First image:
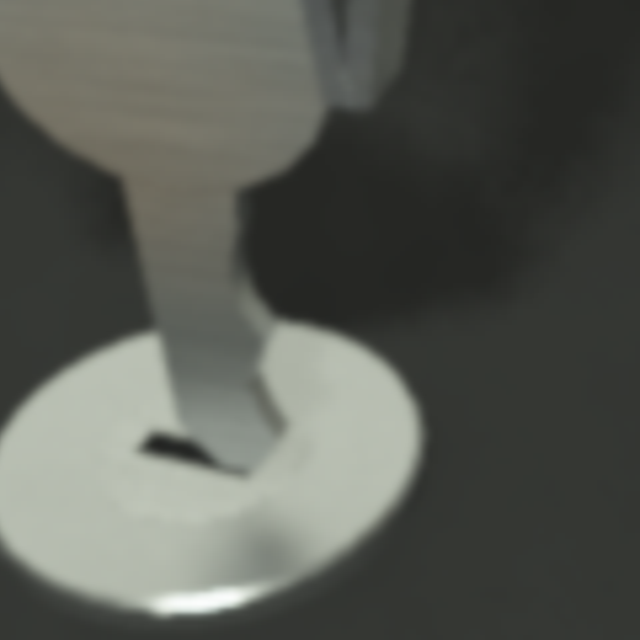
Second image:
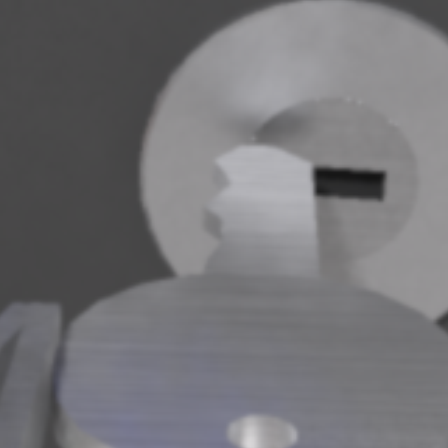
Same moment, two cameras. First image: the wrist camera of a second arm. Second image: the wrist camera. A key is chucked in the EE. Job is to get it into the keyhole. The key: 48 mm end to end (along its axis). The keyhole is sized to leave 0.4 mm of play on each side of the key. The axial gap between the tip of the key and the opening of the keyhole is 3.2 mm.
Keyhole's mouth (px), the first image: [199, 454]
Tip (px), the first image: [246, 461]
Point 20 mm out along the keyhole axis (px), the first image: [146, 215]
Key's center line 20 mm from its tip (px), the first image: [192, 208]
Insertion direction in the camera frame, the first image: [0.22, 0.78, 0.59]
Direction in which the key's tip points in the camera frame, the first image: [0.22, 0.80, 0.55]
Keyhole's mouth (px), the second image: [329, 182]
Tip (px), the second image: [257, 156]
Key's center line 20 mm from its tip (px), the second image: [258, 275]
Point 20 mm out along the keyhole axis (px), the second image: [333, 290]
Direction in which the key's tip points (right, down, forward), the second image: [0.04, -0.34, 0.94]
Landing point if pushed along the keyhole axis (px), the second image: [257, 142]
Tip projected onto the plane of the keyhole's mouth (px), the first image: [254, 499]
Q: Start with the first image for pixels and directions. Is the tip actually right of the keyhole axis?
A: Yes
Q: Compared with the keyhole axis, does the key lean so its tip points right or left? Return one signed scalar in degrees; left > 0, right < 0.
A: 0
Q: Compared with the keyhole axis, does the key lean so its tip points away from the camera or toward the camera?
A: Toward
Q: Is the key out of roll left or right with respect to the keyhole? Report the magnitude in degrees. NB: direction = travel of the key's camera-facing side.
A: 2° right
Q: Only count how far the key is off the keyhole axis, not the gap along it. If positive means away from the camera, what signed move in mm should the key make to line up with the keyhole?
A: +5.8 mm
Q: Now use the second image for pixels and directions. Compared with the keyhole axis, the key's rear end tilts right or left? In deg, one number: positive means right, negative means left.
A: 1
